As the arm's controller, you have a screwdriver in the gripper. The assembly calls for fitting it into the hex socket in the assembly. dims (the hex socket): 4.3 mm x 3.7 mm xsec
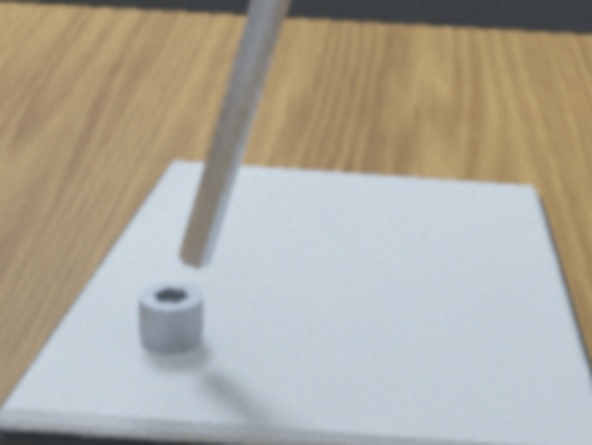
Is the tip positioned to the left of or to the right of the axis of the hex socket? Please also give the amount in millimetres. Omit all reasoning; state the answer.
2.5 mm right

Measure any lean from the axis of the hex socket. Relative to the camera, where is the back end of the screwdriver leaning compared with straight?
Toward the camera

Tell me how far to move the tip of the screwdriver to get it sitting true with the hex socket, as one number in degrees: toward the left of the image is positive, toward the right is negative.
-14°

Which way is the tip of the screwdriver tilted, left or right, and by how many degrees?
Left, 14 degrees

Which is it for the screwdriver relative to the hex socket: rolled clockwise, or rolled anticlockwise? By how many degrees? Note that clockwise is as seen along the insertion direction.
Can't tell exactly from this view: probably between 9° clockwise and 28° anticlockwise. I'd look again from closer, or from another side.

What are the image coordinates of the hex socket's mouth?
[171, 295]

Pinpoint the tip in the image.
[193, 261]

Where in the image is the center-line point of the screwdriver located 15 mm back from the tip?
[228, 143]

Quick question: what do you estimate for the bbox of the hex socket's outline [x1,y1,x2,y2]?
[153, 287, 189, 303]

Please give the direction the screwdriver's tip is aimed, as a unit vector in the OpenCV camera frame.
[-0.31, 0.91, 0.29]

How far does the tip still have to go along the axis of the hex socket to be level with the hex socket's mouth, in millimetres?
4.9 mm

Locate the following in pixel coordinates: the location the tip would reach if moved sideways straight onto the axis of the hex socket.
[171, 257]

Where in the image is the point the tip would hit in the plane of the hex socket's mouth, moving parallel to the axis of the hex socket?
[193, 300]
